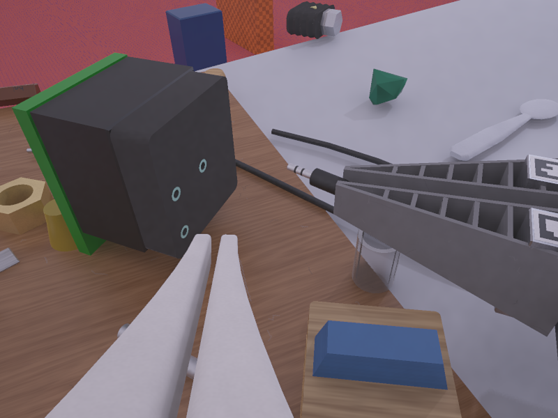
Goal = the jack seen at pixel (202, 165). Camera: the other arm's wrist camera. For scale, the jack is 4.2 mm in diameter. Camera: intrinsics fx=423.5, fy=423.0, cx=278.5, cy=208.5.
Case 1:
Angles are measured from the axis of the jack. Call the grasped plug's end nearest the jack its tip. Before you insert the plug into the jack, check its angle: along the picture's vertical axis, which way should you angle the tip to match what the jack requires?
Down
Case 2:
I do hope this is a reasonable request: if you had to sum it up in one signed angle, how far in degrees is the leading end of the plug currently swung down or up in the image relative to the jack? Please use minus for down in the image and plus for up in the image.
+9°
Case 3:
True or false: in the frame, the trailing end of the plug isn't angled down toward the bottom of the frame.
False
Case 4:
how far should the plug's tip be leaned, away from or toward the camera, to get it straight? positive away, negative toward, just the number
-11°
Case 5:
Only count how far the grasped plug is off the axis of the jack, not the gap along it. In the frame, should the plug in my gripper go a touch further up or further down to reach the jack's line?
down
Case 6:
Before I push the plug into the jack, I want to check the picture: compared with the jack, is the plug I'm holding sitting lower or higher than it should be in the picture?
higher
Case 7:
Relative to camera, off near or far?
Near
